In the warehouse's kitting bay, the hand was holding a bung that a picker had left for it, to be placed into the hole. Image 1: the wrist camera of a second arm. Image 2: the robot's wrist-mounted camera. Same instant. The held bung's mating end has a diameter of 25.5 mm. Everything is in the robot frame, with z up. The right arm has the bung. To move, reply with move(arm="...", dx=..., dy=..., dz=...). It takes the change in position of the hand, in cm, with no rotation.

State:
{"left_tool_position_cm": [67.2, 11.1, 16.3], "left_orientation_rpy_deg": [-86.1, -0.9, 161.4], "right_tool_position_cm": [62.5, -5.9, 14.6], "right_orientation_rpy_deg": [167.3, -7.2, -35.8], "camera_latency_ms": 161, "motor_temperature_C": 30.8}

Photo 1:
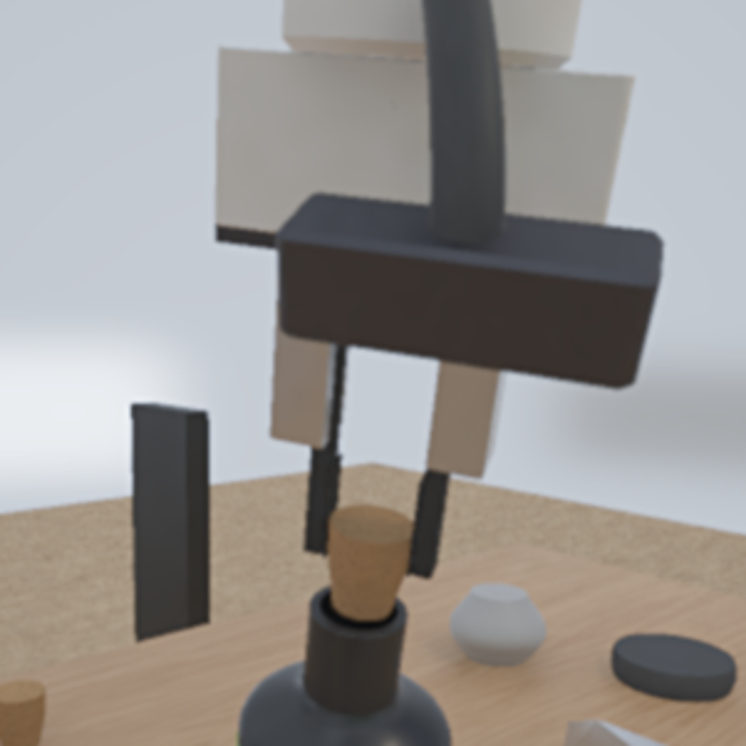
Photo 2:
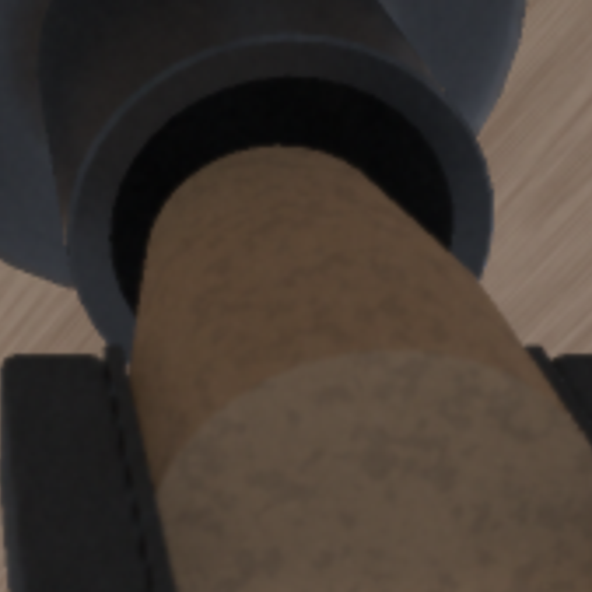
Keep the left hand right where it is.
move(arm="left", dx=0.0, dy=0.0, dz=0.0)
